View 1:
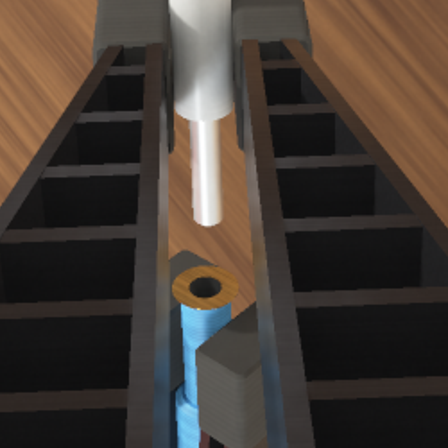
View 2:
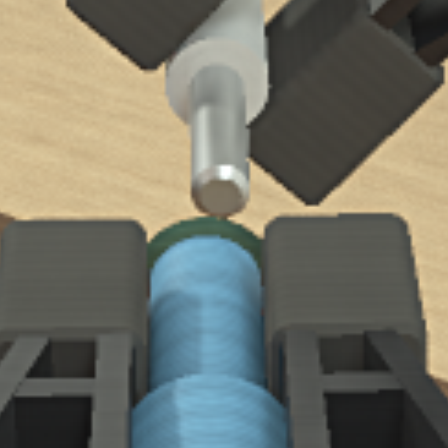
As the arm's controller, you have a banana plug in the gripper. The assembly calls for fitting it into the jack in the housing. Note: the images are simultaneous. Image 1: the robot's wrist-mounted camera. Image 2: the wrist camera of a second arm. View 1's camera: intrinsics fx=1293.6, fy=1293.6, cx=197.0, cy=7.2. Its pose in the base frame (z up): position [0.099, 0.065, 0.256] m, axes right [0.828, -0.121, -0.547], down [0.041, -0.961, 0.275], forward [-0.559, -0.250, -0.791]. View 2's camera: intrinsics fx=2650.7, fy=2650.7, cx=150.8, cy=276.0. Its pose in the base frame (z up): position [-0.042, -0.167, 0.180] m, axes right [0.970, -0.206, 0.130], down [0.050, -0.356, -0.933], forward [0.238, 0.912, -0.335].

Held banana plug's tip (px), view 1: [208, 220]
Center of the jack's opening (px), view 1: [205, 287]
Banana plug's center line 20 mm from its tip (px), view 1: [203, 91]
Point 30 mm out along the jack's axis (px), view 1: [197, 102]
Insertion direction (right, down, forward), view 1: [0.03, 0.88, 0.47]
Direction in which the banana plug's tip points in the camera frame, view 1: [0.03, 0.88, 0.47]
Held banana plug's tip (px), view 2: [220, 196]
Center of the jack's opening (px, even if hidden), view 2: [205, 282]
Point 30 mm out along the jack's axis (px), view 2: [201, 87]
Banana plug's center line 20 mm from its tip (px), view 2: [216, 75]
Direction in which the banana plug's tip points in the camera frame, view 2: [-0.01, 0.47, -0.88]
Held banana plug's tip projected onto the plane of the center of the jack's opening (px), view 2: [223, 281]
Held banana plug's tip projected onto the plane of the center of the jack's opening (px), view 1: [211, 291]
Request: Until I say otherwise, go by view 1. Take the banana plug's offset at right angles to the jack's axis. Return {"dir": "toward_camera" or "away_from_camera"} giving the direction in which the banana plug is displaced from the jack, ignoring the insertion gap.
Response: {"dir": "toward_camera"}
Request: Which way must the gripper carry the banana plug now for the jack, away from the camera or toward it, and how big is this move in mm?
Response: Away from the camera, 0.8 mm.
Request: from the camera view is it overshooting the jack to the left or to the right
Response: to the right
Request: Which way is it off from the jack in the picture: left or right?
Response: Right
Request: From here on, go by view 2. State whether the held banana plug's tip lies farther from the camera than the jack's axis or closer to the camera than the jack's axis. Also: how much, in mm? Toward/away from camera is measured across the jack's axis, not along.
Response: 0.0 mm
